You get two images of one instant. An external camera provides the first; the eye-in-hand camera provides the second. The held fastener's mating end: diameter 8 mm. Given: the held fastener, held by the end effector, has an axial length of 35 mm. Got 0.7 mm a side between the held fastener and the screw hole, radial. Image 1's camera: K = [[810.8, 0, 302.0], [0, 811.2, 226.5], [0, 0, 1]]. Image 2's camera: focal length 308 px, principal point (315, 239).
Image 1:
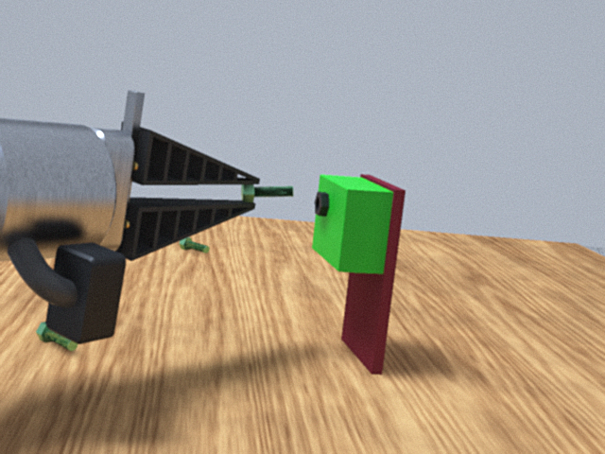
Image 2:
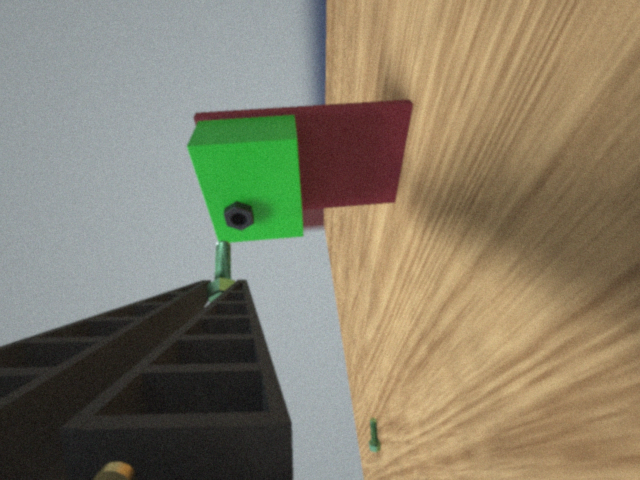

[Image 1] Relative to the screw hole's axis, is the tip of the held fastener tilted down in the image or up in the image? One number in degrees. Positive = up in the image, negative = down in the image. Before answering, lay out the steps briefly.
Tip at (292, 191)
30 mm back along its center line: (249, 192)
If it were straight, that would be at (249, 188)
The difference has a component of 3.7 px down in the image
At about 1.49 px/mm, that's 3.7 / 1.49 = 2.5 mm
Its tail end leans asin(2.5 / 30) = 5° that way, so its tip points up in the image
=> +5
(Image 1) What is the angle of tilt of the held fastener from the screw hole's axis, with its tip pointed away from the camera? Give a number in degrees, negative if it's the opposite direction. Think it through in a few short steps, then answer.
If it were straight, the held fastener would be seen about 76° from end-on
It's seen about 80° from end-on
Its tail end leans 80 - 76 = 4° away from the camera, so its tip points towards the camera
=> -4
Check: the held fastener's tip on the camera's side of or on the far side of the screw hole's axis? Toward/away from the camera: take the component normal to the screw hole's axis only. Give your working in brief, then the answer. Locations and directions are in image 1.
Image 1: tip at (292, 191), screw hole at (317, 203)
Image 2: tip at (223, 245), screw hole at (238, 219)
Let g be the gap along the axis, d the offset away from image 1's camera, and s the offset downward in image 1
s ≈ -7.3 mm
In image 1 it looks 17.5 mm out along the axis: 0.96 g + 0.28 d = 17.5
In image 2 it looks 14.8 mm out along the axis: 0.64 g + 0.7 d - 0.33 s = 14.8
Solving: g = 17.8 mm, d = 1.4 mm
=> Far side
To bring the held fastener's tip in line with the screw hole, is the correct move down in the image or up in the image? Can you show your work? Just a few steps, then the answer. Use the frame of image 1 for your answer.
Tip at (292, 191), screw hole at (317, 203)
Gap along the axis ≈ 17.8 mm
Pushed straight in, it lands at (317, 193)
Its miss has a component of 10.7 px up in the image
Scale that way ≈ 1.46 px/mm
Offset = 10.7 / 1.46 = 7.3 mm
=> Down
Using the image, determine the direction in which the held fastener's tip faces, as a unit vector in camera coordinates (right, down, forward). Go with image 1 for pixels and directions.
[0.98, -0.03, 0.18]
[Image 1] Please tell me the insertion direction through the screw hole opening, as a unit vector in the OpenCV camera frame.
[0.96, 0.05, 0.26]
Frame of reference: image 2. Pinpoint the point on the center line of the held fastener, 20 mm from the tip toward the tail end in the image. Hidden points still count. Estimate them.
(223, 274)
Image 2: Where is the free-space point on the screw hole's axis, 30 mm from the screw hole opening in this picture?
(233, 257)
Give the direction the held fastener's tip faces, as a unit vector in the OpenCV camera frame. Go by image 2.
[-0.19, -0.71, 0.68]
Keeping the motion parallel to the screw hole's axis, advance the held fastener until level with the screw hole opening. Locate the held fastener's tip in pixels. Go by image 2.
(227, 223)
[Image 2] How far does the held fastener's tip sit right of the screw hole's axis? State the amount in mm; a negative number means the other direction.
-5.9
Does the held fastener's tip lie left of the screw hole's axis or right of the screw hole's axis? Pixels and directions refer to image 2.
Left
